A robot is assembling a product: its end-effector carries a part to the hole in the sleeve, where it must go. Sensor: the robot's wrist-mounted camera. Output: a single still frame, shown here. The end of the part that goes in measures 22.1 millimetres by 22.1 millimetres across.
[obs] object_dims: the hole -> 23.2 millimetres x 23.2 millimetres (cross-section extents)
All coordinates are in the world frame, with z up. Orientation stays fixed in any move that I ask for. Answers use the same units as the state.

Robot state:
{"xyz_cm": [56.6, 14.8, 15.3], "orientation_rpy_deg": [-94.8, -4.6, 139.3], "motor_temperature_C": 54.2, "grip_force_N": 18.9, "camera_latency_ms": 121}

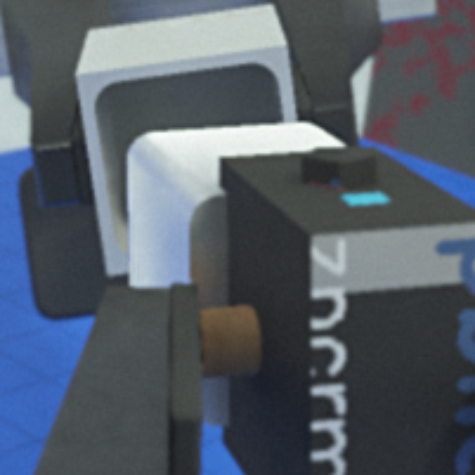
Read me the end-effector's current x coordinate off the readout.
56.6 cm
